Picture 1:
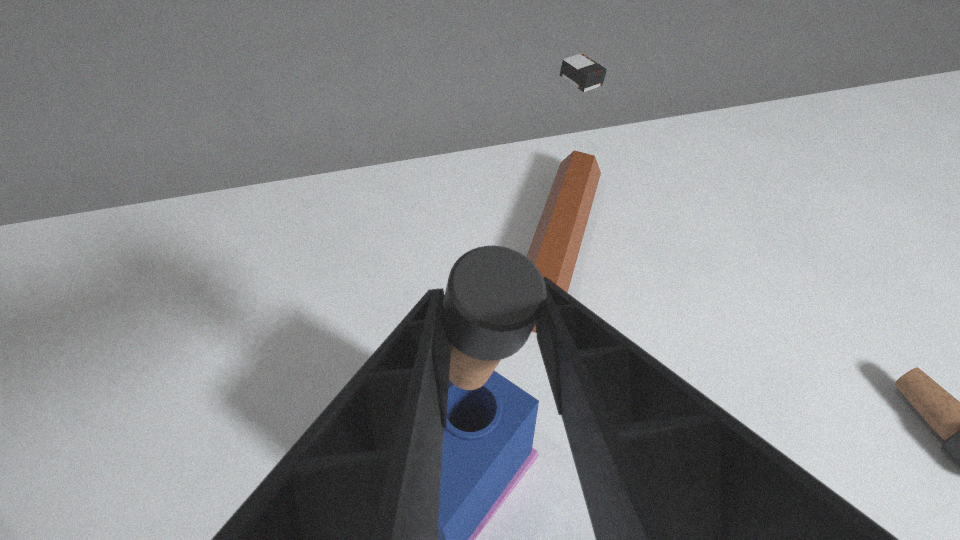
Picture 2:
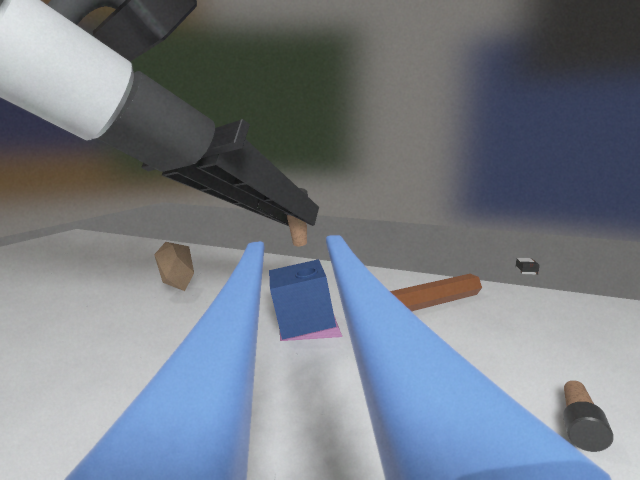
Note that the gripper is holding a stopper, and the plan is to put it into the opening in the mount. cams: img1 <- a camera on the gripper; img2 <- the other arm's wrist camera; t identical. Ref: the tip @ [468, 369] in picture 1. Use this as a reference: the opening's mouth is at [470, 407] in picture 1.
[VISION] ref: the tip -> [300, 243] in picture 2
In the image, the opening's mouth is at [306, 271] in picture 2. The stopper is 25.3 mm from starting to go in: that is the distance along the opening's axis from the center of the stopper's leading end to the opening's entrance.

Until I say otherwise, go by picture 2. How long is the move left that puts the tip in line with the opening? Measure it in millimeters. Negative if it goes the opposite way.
0
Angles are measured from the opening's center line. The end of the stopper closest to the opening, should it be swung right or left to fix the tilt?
It should be swung right.
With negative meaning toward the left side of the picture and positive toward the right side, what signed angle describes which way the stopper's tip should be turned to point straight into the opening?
+4°
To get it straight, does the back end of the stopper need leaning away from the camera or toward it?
Away from the camera
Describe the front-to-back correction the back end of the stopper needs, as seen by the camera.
Leaning away from the camera
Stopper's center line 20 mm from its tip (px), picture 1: [480, 335]
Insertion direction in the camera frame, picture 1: [0.01, 0.58, 0.82]
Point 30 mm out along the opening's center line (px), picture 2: [298, 237]
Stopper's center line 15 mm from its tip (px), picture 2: [298, 226]
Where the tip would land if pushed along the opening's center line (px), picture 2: [306, 271]
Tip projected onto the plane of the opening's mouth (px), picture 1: [471, 407]
